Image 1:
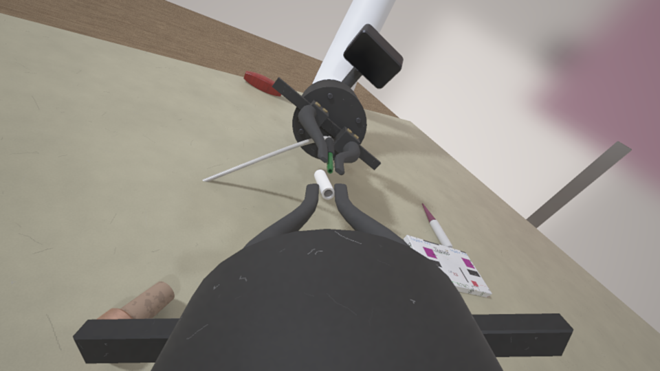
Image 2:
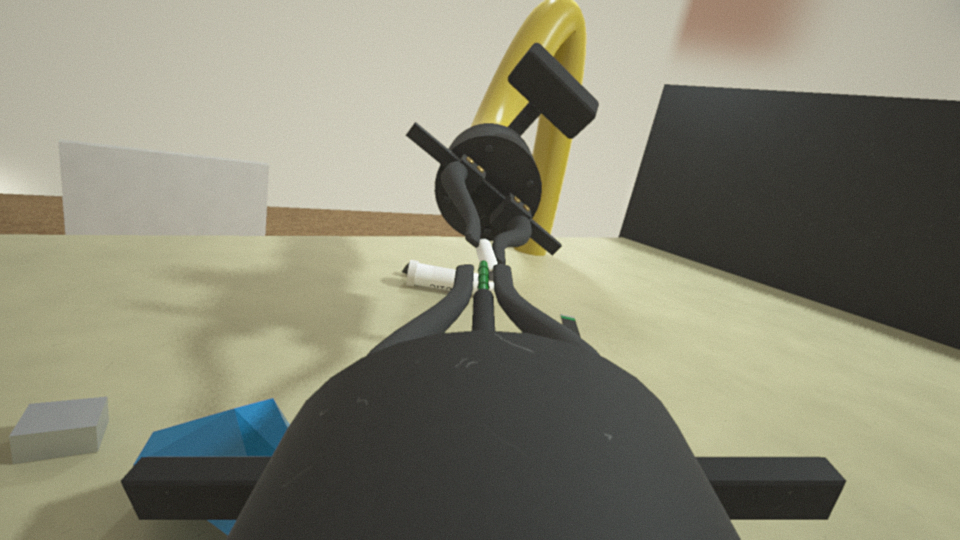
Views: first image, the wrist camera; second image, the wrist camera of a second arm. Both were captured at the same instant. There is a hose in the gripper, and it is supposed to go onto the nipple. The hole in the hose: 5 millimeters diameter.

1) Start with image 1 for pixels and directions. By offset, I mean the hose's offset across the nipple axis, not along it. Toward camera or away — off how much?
2.1 mm away from the camera.

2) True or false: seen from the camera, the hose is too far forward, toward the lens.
False

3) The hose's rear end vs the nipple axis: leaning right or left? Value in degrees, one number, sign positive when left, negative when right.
-11

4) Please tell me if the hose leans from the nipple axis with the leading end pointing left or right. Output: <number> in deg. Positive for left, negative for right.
11
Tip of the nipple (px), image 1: x=330, y=171
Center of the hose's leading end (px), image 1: x=319, y=174
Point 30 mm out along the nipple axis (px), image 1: x=330, y=193
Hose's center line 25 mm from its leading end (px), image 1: x=328, y=193
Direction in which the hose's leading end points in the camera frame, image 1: [-0.21, -0.43, 0.88]
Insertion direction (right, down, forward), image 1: [-0.02, -0.44, 0.90]
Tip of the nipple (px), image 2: x=483, y=264
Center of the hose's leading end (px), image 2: x=492, y=275
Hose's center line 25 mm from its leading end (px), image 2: x=482, y=246
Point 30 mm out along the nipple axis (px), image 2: x=483, y=238
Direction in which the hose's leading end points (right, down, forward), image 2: [0.15, 0.52, -0.84]
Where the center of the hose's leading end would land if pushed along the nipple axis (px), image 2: x=492, y=277
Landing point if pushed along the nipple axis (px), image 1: x=319, y=174

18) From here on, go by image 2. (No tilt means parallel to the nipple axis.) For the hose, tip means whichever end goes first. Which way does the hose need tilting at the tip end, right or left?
Left

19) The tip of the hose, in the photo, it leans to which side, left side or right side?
right
